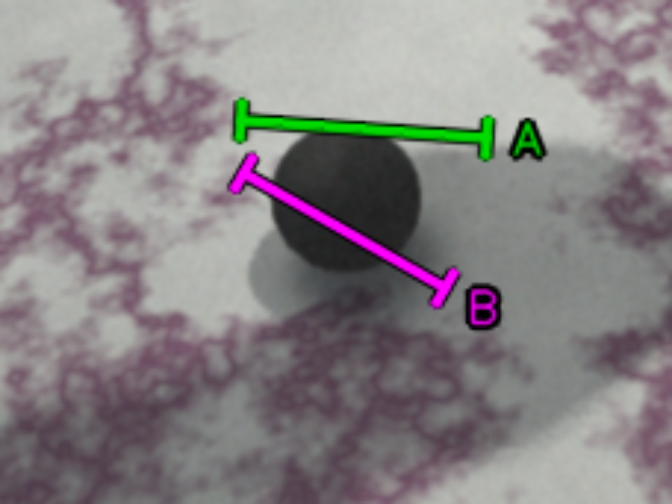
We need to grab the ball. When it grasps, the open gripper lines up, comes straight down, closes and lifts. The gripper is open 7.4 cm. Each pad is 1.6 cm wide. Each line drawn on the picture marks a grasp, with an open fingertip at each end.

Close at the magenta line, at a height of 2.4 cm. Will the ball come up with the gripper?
Yes.
